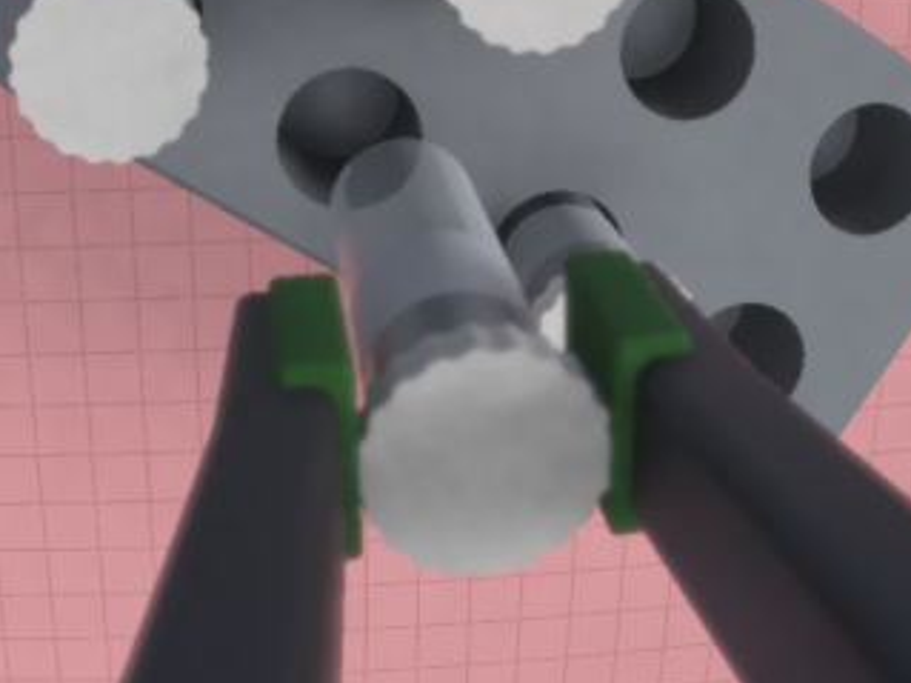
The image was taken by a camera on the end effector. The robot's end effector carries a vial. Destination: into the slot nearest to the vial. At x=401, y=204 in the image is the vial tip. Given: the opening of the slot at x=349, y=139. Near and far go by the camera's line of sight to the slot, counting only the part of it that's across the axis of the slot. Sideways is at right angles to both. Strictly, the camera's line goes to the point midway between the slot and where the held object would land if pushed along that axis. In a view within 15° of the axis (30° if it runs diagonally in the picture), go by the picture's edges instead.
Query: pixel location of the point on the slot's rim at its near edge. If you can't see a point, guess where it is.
x=324, y=72
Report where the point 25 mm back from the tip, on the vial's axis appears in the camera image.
x=427, y=284
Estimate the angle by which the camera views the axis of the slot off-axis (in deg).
15
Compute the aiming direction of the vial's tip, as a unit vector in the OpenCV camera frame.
[0.01, -0.28, 0.96]
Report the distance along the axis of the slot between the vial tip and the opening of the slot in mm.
Unclear when looking along the axis: roughly 12 to 34 mm. A side view would settle it.
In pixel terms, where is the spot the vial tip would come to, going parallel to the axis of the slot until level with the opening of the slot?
x=383, y=158
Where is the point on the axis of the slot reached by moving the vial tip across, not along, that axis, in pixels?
x=363, y=183
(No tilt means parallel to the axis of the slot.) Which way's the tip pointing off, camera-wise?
Toward the camera.
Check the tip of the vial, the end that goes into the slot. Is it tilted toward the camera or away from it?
Toward the camera
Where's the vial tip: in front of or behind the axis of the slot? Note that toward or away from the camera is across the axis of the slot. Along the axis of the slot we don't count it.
Behind
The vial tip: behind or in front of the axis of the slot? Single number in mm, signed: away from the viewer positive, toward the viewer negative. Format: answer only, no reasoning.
4.1
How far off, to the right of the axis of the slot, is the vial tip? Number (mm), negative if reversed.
3.4
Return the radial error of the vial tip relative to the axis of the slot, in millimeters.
5.3
